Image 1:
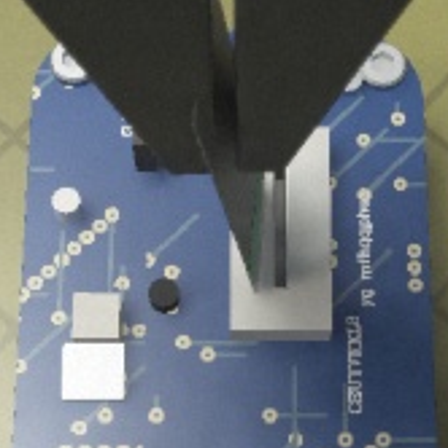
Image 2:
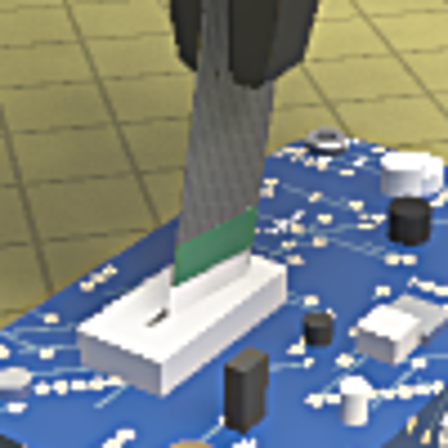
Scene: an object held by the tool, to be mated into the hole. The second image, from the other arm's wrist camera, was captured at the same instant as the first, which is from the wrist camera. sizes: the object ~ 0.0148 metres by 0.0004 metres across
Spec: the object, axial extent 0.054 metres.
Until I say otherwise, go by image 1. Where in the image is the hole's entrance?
(280, 226)
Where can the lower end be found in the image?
(261, 235)
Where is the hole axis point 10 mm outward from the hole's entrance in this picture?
(283, 196)
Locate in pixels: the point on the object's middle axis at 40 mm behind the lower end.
(221, 108)
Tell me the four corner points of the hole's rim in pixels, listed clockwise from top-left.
(275, 167), (285, 167), (286, 286), (275, 286)
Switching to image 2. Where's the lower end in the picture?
(209, 294)
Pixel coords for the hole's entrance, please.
(186, 297)
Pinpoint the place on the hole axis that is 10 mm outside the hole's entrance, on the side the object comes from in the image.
(185, 225)
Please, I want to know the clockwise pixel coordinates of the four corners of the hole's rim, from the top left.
(143, 323), (219, 269), (227, 272), (151, 326)
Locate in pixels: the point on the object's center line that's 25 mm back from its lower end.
(233, 110)
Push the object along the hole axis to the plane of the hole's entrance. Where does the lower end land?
(209, 298)
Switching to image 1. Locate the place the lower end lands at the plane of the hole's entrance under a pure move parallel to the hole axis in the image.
(260, 237)
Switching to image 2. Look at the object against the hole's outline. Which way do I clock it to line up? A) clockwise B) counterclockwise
B
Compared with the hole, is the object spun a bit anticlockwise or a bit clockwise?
clockwise
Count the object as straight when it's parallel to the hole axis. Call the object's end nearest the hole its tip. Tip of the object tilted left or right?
Left
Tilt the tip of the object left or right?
Right
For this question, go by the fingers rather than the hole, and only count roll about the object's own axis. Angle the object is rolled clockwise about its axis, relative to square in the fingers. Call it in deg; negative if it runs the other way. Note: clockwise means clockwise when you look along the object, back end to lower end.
7
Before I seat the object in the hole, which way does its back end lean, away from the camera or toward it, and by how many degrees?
Toward the camera, by 2 degrees.
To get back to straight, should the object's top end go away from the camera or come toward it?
Away
